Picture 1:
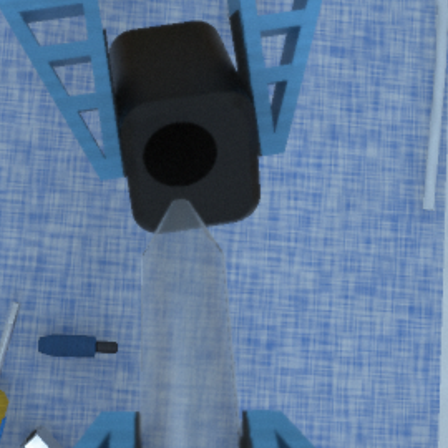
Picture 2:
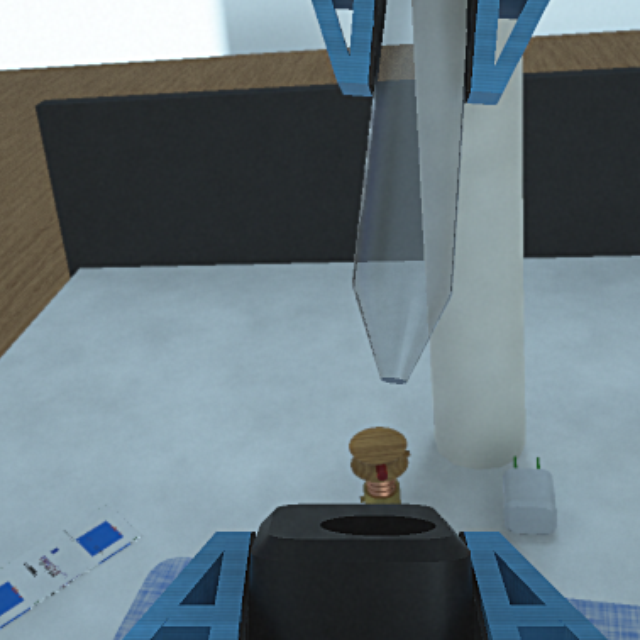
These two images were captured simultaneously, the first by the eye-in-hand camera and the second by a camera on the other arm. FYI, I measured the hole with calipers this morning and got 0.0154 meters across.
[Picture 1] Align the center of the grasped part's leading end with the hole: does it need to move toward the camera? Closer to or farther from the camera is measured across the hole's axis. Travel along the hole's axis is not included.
no
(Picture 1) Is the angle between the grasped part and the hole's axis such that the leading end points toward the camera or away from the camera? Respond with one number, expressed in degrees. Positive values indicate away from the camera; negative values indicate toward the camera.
-12
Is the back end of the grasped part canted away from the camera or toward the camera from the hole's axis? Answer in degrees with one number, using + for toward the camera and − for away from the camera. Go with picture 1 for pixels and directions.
-12
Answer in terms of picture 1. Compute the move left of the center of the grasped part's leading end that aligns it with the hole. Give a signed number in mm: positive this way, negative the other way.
-2.4
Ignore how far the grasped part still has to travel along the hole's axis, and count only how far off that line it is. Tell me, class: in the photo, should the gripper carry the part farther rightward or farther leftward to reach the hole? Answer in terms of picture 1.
It should carry it farther rightward.
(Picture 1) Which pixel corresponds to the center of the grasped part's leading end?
(180,205)
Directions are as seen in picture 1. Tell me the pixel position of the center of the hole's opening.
(180,154)
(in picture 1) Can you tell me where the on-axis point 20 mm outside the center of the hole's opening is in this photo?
(195,209)
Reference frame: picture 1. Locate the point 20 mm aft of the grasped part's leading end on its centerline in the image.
(184,294)
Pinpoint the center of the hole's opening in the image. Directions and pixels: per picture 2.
(377,524)
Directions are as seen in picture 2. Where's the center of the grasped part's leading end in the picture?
(393,380)
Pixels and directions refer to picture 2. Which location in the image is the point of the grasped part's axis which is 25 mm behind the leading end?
(408,213)
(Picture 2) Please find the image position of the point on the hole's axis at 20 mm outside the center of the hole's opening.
(375,370)
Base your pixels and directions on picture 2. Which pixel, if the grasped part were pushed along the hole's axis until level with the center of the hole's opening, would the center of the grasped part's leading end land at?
(396,525)
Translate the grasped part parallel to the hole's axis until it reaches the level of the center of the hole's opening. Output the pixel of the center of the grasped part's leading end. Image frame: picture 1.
(168,155)
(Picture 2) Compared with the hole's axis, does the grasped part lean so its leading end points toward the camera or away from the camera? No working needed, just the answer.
toward
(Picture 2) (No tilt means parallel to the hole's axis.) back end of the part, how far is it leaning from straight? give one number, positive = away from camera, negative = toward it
+13°
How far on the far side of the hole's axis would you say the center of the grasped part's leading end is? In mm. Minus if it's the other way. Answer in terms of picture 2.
-0.2
